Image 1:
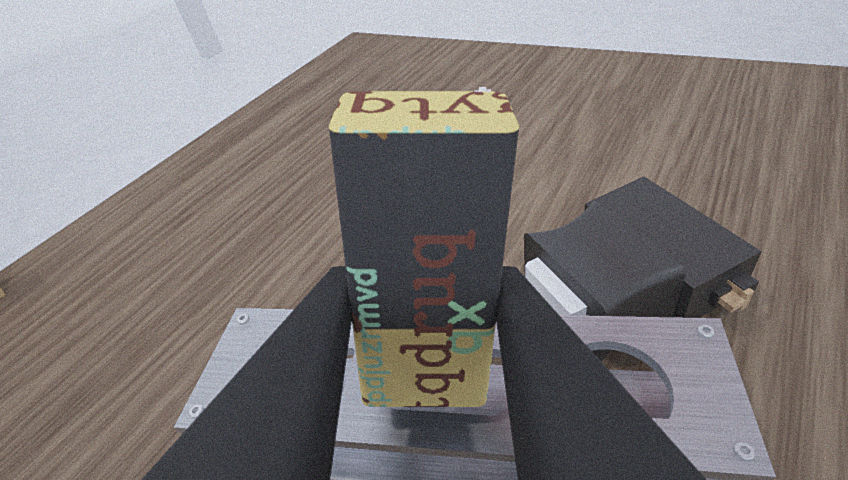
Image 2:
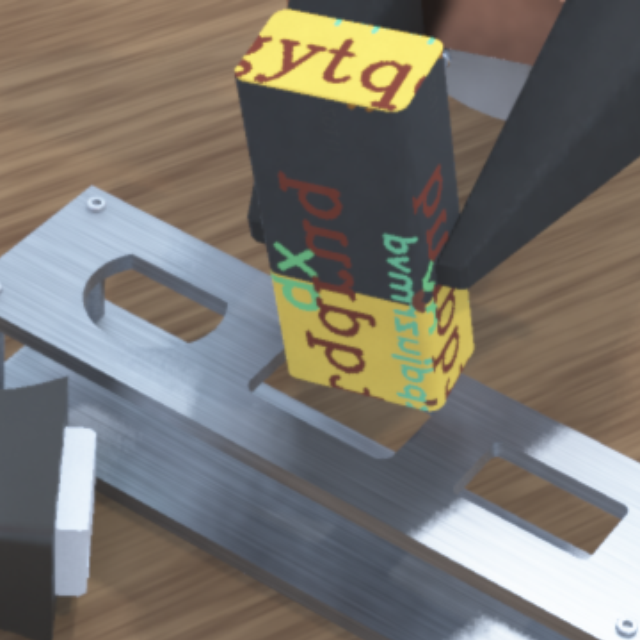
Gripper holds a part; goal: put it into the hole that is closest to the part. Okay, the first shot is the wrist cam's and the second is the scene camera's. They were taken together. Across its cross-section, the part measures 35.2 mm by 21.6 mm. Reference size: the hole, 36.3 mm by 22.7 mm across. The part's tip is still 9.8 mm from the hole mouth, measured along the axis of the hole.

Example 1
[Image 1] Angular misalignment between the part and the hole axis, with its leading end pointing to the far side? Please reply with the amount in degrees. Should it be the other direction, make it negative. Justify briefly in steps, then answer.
If it were straight, the part would be seen about 32° from end-on
It's seen about 39° from end-on
Its upper end leans 39 - 32 = 7° to the far side, so its leading end points to the near side
So: -7
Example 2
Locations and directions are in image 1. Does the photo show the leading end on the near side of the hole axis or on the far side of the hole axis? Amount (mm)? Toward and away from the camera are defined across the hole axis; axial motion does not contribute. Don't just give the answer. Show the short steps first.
Image 1: leading end at (424,376), hole at (447,378)
Image 2: leading end at (381,359), hole at (342,396)
Let g be the gap along the axis, d the offset away from image 1's camera, and s the offset to the right in image 1
s ≈ -6.8 mm
In image 1 it looks 2.1 mm out along the axis: 0.52 g + 0.85 d + 0.04 s = 2.1
In image 2 it looks 8.6 mm out along the axis: 0.73 g - 0.68 d + 0.1 s = 8.6
Solving: g = 9.8 mm, d = -3.2 mm
So: 3.2 mm to the near side
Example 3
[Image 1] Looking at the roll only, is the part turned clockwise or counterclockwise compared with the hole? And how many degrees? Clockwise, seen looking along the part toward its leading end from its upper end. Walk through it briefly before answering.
Across its leading end, its midline runs from (364,376) to (483,376)
Matched to the hole, that would run from (365,368) to (484,383)
So it's rolled about 9° counterclockwise
So: 9 degrees counterclockwise
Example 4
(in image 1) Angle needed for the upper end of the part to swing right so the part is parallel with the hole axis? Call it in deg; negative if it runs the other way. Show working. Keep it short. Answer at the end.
Leading end at (424,376)
50 mm back along its center line: (424,237)
If it were straight, that would be at (389,257)
The difference has a component of 39.0 px right
At about 4.36 px/mm, that's 39.0 / 4.36 = 8.9 mm
Its upper end leans asin(8.9 / 50) = 10° that way, so its leading end points left
So: -10
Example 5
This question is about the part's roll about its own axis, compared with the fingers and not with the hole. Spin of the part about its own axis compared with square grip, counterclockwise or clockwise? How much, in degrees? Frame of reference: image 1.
0 degrees
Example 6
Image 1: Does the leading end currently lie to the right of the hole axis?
No
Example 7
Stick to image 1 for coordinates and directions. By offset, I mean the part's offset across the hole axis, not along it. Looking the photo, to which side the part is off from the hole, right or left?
Left
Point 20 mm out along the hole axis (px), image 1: (439,341)
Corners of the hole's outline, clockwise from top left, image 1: (398,345), (507,349), (505,416), (384,408)
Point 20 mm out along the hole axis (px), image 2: (350,326)
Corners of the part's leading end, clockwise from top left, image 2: (326,306), (478,343), (438,415), (284,375)
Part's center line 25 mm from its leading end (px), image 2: (369,274)
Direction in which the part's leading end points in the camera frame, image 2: [0.10, 0.67, 0.74]
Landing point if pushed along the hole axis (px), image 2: (376,393)
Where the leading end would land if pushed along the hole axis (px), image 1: (428,393)
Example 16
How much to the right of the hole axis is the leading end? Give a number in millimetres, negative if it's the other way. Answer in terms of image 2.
7.2
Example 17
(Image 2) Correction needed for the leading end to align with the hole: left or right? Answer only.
Left
